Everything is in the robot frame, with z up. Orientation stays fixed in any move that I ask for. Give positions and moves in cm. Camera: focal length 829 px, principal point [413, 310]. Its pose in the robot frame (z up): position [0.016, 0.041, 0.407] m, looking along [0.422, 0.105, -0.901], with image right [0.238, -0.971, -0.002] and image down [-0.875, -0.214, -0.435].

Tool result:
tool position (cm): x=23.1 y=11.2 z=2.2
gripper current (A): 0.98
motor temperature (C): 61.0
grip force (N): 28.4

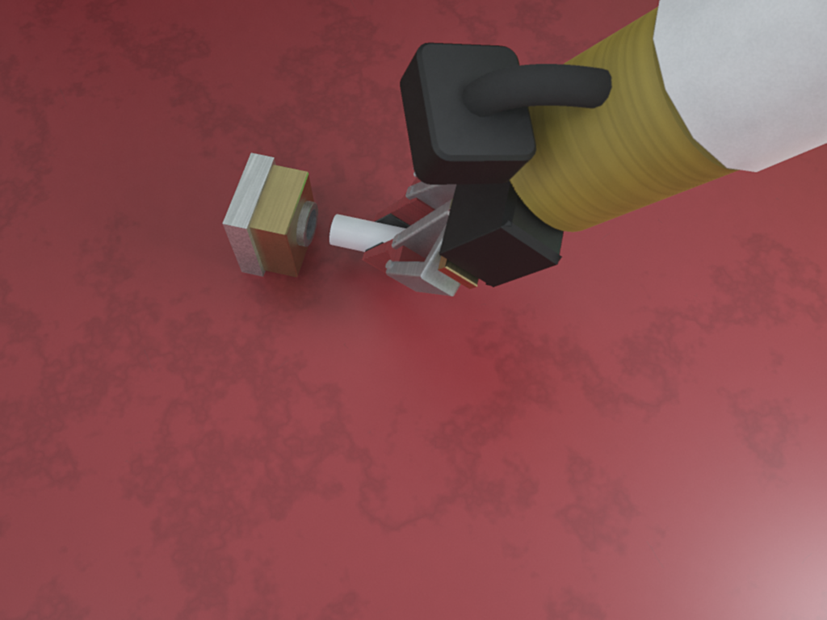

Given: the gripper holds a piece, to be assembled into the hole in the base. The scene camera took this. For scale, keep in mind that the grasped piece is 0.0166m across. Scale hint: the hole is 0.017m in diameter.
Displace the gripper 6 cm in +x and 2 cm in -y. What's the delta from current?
x=6.0 y=-2.0 z=0.0
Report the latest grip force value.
28.4 N
